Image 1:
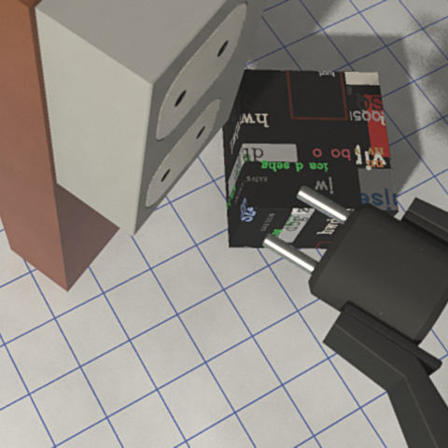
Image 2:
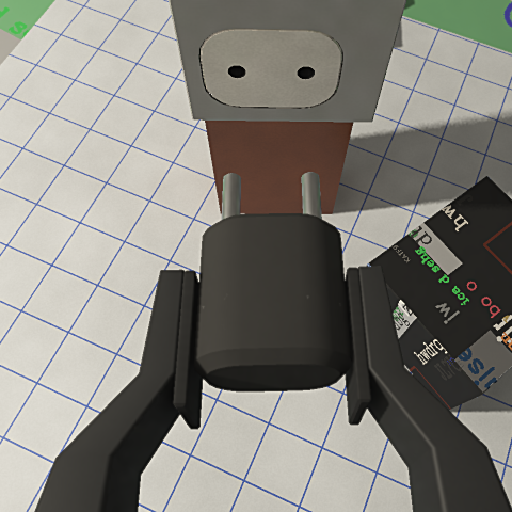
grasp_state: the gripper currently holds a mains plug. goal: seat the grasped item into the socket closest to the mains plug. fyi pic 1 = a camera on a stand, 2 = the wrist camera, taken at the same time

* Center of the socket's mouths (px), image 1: (183, 153)
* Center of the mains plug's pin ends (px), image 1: (282, 214)
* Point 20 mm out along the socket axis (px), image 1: (236, 189)
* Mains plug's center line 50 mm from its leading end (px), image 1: (438, 307)
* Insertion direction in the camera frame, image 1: [-0.80, -0.57, 0.19]
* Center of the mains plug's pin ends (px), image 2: (271, 176)
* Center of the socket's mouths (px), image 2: (271, 72)
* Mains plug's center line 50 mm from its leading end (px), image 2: (273, 376)
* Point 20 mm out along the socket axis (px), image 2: (271, 132)
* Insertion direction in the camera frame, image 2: [-0.02, -0.92, 0.40]
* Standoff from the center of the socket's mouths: 3.6 cm
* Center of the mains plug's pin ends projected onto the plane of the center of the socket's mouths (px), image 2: (271, 62)
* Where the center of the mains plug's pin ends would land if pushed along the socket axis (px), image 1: (184, 148)
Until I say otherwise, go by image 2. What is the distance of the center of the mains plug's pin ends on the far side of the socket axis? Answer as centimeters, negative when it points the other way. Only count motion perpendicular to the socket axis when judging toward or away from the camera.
-0.4
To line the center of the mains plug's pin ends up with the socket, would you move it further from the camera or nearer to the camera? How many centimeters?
Further, 0.4 cm
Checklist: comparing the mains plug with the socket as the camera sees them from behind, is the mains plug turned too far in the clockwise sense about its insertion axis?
No
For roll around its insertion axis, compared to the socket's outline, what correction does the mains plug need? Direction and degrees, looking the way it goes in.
Clockwise 1.8°
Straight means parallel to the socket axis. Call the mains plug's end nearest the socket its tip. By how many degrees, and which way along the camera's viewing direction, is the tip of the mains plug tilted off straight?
6.7° away from the camera
